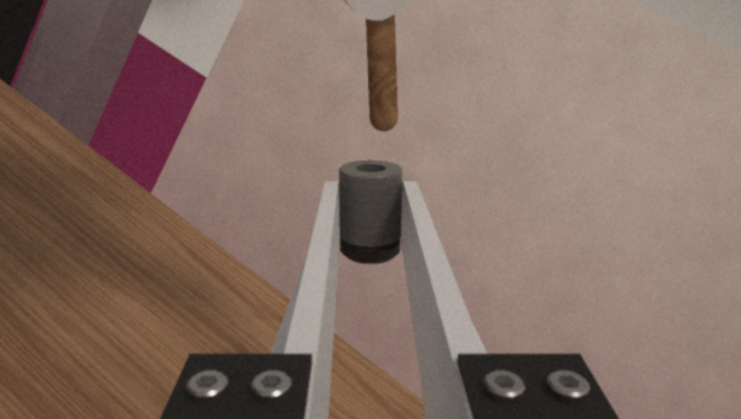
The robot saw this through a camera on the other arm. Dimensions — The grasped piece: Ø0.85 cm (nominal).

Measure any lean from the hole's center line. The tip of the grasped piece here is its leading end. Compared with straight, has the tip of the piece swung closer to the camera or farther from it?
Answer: closer

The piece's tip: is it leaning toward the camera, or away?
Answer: toward

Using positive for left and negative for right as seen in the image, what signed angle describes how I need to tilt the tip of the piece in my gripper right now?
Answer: 3°
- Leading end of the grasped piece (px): (384, 131)
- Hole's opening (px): (370, 168)
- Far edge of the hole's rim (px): (370, 164)
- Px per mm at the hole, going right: 3.3
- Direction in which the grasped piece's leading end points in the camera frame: [0.04, 0.98, 0.18]
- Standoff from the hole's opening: 10.7 mm
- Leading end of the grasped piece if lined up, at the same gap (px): (370, 133)
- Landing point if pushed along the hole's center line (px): (383, 166)
